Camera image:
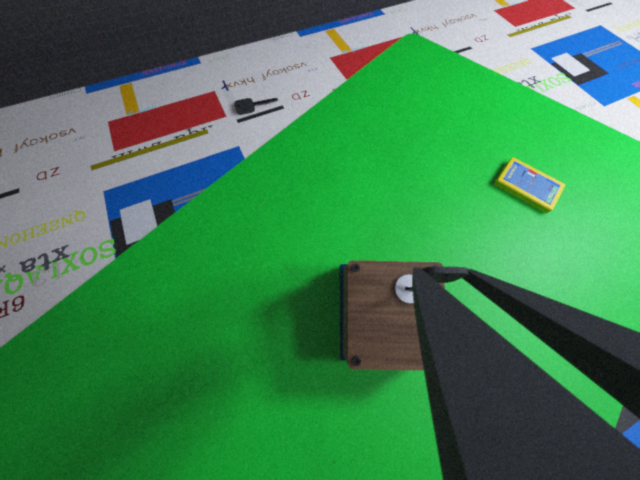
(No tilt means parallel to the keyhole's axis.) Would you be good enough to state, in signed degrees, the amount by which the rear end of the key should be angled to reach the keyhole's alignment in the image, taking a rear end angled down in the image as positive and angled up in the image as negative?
+8°
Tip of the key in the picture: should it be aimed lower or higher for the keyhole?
higher
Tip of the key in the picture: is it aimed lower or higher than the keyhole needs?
lower
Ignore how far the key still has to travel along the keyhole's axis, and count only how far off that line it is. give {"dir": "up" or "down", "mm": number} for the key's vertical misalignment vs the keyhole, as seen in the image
{"dir": "down", "mm": 1}
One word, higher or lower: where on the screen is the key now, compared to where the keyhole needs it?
lower
